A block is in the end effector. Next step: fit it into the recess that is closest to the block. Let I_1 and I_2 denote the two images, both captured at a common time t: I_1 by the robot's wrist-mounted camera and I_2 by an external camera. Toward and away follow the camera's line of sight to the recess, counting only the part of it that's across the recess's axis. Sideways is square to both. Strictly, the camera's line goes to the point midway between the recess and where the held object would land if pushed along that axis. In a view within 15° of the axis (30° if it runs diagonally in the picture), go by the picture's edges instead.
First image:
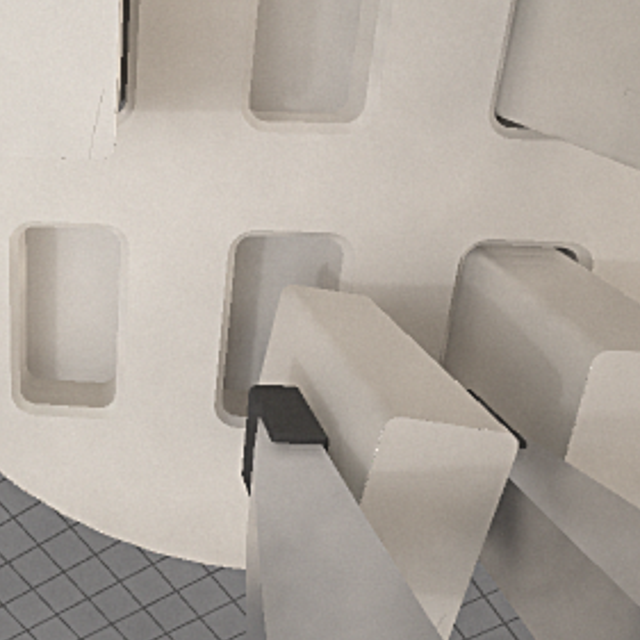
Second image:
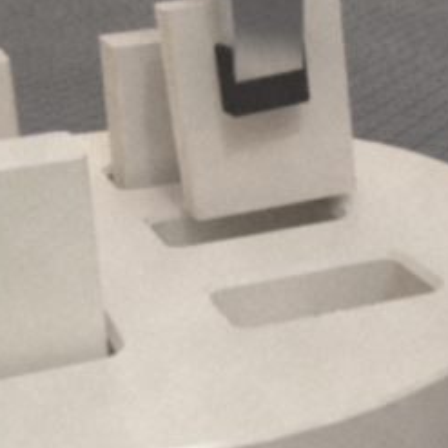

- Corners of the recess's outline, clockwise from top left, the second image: x=146, y=216, x=308, y=189, x=345, y=215, x=171, y=246
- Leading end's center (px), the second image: x=269, y=195
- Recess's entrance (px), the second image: x=244, y=216
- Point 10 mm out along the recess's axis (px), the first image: x=292, y=361
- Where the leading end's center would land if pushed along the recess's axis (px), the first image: x=302, y=373
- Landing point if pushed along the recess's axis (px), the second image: x=269, y=203
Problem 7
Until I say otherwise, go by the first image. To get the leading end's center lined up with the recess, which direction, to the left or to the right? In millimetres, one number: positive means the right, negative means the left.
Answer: -1
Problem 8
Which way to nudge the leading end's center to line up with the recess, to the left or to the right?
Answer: Left
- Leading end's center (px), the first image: x=305, y=378
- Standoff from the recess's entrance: 2 mm
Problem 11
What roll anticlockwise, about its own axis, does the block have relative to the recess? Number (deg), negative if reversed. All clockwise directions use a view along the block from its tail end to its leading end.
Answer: -8
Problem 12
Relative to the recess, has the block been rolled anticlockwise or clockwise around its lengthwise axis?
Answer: Clockwise
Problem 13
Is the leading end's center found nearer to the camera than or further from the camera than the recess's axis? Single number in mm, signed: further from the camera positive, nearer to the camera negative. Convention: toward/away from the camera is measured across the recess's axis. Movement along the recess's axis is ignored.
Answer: 10
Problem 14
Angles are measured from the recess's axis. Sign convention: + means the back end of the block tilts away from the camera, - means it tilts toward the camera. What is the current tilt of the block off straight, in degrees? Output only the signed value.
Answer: -2
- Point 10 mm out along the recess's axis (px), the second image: x=242, y=175
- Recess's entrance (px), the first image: x=281, y=335
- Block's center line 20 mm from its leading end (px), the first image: x=340, y=434
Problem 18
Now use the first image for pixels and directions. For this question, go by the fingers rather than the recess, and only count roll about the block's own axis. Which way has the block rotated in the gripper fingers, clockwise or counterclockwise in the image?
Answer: Clockwise
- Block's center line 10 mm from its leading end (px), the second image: x=264, y=155
